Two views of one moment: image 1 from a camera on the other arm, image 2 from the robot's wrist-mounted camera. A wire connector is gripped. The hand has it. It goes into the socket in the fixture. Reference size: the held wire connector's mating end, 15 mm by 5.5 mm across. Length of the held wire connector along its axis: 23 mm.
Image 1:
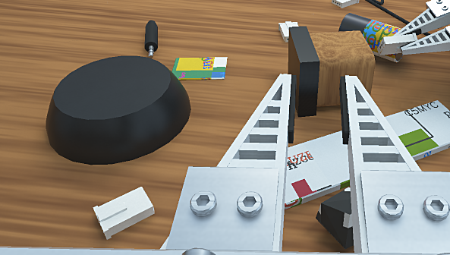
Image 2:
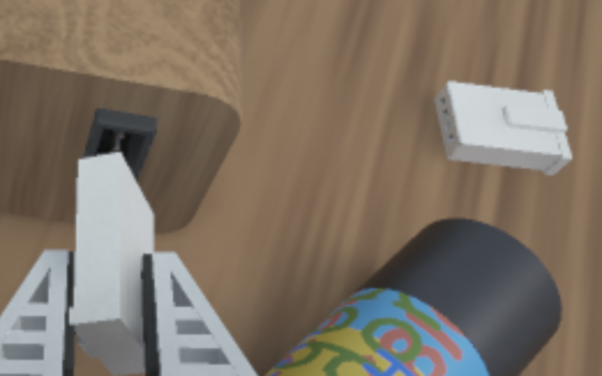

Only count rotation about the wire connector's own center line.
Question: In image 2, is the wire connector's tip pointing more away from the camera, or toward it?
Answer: Away
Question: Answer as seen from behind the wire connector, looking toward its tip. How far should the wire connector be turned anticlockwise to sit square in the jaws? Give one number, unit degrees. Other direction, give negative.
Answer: -20
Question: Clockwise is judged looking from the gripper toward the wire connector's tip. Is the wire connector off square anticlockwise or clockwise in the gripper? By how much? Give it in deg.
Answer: Anticlockwise, 20°
